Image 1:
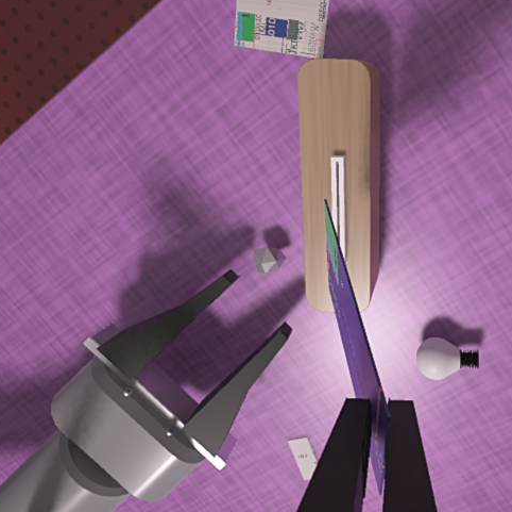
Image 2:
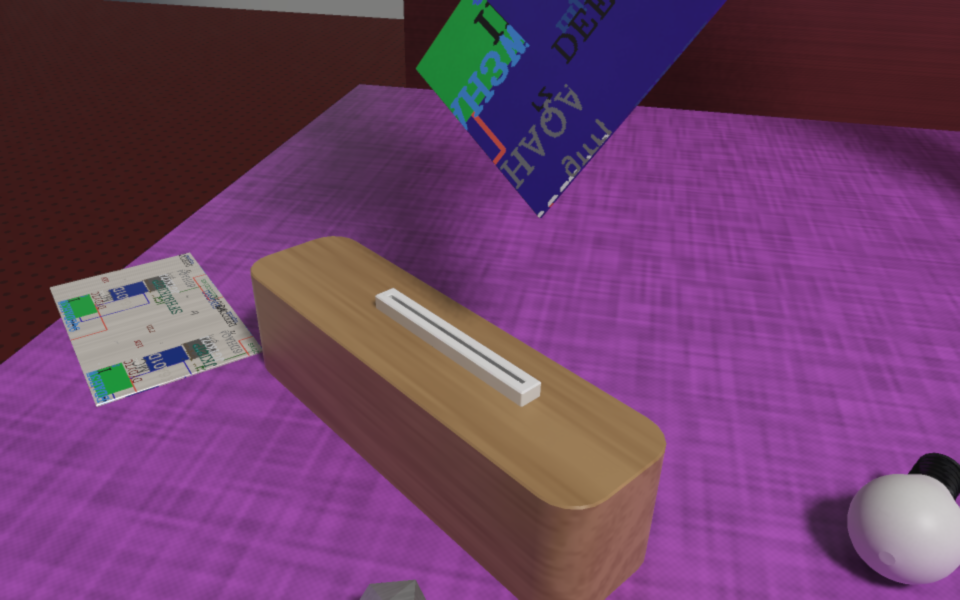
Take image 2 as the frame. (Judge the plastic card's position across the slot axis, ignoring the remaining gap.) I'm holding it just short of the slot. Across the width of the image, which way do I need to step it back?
To the left.
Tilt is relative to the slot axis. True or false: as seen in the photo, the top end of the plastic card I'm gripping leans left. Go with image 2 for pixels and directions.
False
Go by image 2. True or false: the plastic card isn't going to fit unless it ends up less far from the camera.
True
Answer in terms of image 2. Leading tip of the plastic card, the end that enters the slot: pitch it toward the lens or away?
Toward the lens
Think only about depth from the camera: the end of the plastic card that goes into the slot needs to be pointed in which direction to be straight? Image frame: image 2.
Toward the camera
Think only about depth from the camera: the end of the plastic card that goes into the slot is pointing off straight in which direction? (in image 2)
Away from the camera
